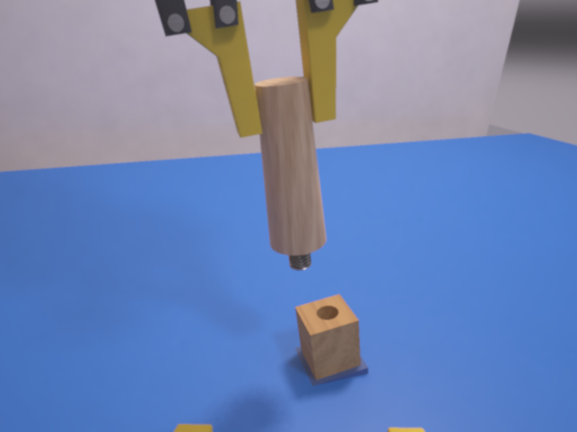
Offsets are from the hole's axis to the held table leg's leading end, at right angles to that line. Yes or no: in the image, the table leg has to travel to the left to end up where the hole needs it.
No

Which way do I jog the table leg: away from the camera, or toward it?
away
